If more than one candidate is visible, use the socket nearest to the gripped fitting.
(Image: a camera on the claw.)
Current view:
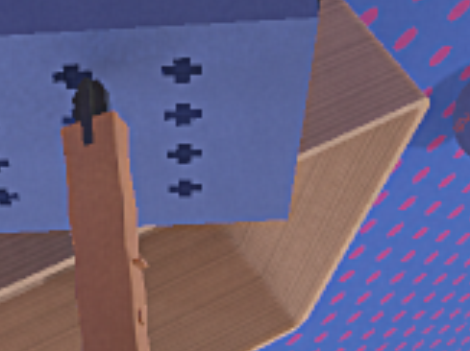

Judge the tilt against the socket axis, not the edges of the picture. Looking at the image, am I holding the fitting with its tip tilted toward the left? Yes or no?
Yes
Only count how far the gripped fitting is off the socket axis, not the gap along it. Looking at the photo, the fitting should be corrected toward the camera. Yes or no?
No
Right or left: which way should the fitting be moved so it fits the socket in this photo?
left
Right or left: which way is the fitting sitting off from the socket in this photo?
right
